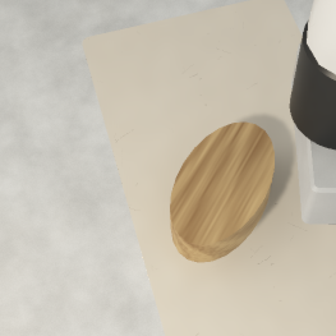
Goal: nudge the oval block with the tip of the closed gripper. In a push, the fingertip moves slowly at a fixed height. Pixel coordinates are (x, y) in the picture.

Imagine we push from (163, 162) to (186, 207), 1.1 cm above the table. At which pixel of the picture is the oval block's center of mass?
(222, 190)

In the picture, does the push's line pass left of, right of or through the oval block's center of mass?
Left of it

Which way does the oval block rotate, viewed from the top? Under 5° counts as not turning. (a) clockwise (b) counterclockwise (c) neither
b
